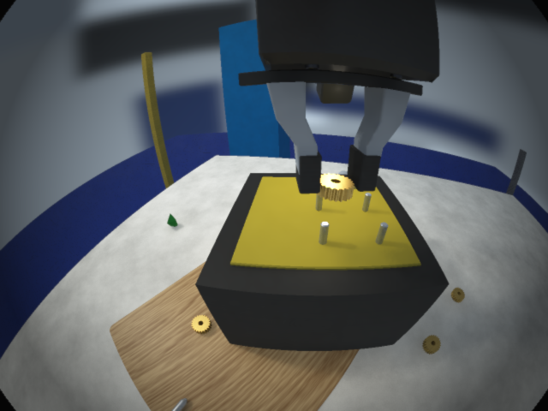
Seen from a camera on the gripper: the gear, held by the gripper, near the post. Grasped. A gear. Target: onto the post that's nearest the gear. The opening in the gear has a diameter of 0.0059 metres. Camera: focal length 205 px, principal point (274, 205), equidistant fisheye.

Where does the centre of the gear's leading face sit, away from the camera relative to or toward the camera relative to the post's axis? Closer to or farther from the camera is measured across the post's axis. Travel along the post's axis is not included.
toward
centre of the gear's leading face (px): (333, 192)
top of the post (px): (325, 223)
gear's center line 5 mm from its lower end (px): (335, 184)
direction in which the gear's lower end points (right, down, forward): [-0.01, 0.86, 0.51]
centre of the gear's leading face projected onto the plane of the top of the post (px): (329, 228)
